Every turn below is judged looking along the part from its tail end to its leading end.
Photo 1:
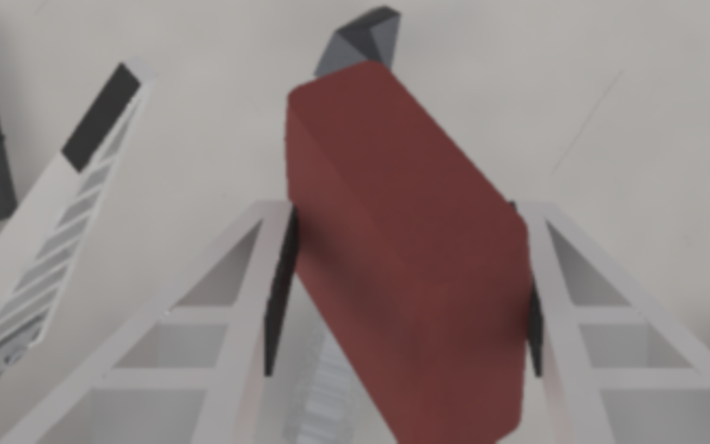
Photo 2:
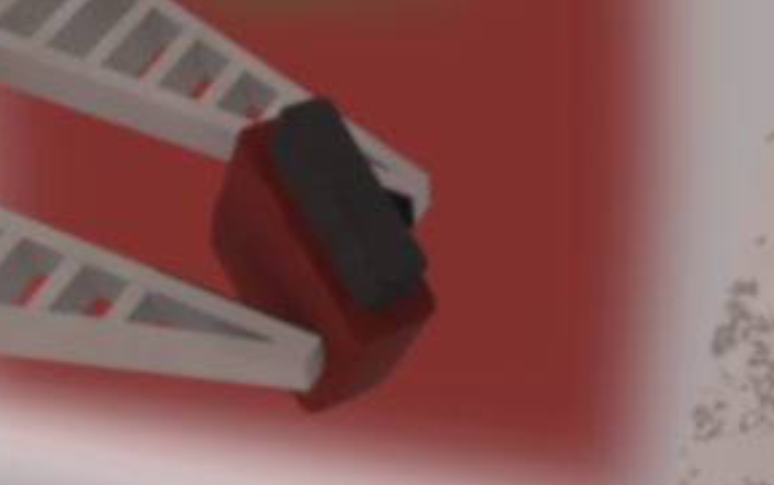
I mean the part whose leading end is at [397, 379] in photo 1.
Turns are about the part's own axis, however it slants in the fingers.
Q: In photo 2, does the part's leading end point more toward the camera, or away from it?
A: toward
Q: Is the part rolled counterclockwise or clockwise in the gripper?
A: counterclockwise
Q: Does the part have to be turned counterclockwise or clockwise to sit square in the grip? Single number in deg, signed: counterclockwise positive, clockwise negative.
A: -31
